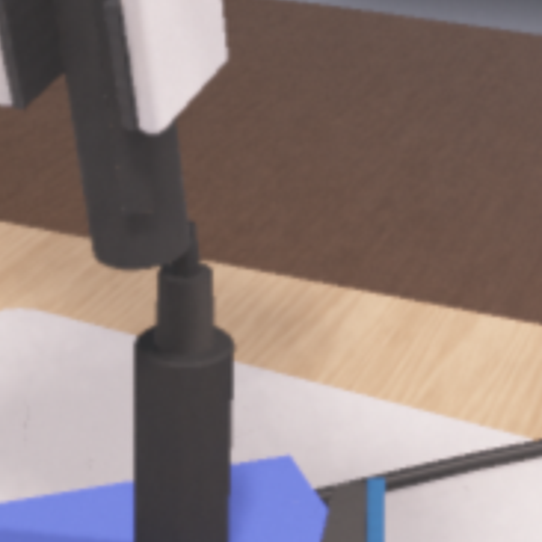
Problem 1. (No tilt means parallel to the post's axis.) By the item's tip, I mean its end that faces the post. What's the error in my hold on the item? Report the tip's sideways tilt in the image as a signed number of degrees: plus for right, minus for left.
7°
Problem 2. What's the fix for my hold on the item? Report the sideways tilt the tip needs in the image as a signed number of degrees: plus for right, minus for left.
-7°
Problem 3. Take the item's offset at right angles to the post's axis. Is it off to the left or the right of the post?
left
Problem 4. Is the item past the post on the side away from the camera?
No
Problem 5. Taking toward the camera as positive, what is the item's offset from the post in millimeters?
12.6 mm
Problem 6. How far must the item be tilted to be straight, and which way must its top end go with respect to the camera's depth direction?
4 degrees, top end away from the camera
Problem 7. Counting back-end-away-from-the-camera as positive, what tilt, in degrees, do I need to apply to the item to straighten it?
4 degrees
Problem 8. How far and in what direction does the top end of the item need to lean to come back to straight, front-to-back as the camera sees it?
4° away from the camera
